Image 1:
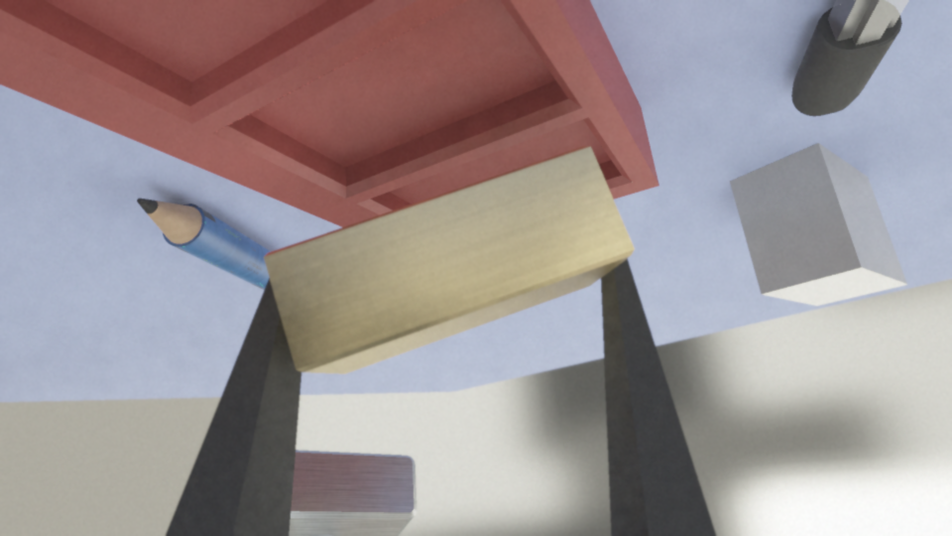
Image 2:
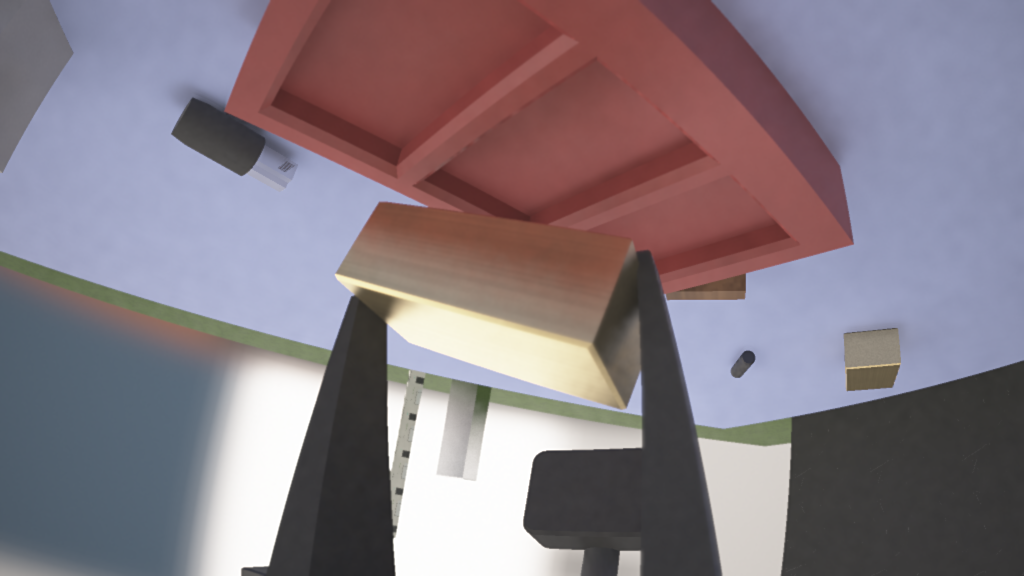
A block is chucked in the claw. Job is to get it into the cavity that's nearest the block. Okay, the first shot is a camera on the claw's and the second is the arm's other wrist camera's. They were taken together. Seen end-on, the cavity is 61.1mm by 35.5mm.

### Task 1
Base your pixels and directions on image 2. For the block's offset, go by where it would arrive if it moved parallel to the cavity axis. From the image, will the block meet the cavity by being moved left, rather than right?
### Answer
No
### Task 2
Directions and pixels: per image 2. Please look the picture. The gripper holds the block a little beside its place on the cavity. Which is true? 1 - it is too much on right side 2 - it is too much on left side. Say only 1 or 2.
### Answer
2
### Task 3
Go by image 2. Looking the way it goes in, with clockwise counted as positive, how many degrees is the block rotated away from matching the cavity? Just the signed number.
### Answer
+28
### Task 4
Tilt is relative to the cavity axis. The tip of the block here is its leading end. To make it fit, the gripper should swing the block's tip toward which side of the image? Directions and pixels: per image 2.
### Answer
Left
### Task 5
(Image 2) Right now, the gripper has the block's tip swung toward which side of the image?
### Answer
Right
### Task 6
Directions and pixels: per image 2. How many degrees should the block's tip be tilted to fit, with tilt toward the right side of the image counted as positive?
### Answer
-15°
